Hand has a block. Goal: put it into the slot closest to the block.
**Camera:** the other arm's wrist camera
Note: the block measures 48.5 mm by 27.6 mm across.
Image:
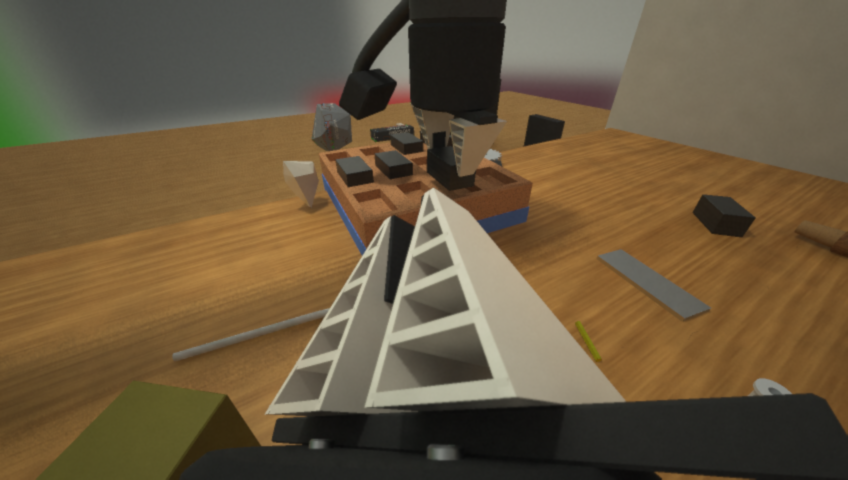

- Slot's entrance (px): [457, 183]
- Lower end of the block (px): [449, 179]
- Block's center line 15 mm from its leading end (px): [450, 164]
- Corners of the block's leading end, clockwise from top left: [426, 172], [449, 168], [473, 186], [449, 191]
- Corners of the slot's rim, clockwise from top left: [434, 177], [456, 173], [482, 189], [458, 195]
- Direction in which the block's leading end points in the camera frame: [-0.02, 0.82, 0.57]
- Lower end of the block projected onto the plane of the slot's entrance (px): [448, 187]
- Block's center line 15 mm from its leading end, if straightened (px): [449, 164]
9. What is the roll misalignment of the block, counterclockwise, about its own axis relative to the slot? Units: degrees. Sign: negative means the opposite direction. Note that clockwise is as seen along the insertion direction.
-1
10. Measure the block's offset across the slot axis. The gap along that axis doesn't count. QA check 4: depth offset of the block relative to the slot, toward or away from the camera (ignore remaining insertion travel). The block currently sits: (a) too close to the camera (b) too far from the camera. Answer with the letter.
a
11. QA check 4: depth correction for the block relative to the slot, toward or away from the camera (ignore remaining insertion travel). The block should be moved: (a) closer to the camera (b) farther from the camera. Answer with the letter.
b
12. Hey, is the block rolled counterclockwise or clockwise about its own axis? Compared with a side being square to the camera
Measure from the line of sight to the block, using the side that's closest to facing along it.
Counterclockwise
